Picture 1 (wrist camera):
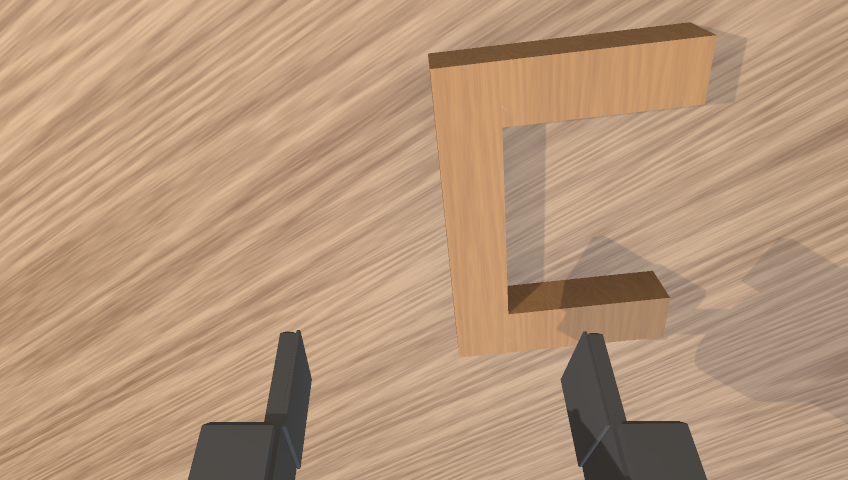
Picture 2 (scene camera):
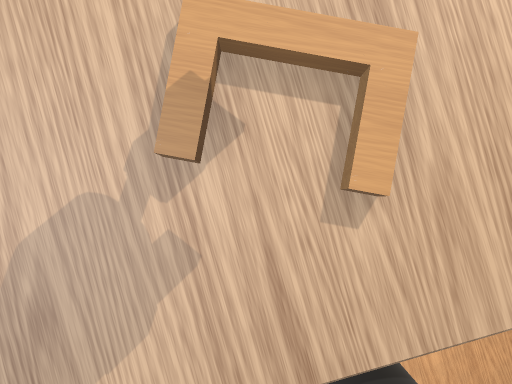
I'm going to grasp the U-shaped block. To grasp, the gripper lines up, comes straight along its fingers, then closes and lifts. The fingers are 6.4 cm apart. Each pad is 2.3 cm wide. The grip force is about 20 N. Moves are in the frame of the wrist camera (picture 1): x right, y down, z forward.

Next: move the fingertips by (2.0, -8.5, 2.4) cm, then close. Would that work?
No
